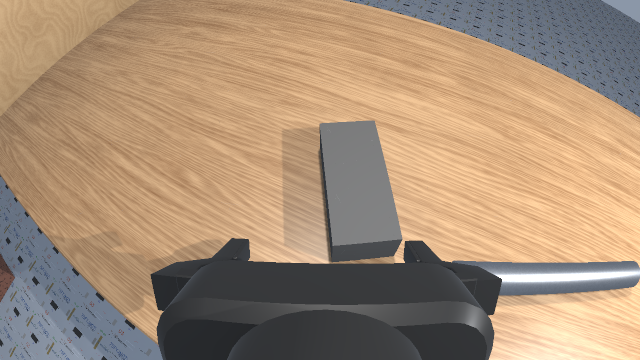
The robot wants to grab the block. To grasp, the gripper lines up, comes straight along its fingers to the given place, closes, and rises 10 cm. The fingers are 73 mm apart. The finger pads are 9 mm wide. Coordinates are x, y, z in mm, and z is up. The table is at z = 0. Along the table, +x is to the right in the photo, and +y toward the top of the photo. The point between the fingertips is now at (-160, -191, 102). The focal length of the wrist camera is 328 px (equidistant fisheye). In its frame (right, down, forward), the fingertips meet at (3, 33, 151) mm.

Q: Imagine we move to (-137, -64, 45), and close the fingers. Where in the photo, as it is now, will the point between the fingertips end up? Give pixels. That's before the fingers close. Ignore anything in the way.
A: (352, 131)

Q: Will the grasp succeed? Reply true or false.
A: false

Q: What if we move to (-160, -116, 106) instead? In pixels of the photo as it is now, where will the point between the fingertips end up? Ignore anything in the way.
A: (325, 125)

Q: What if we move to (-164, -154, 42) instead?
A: (319, 233)

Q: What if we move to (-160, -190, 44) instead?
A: (326, 283)

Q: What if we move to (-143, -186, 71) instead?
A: (357, 262)
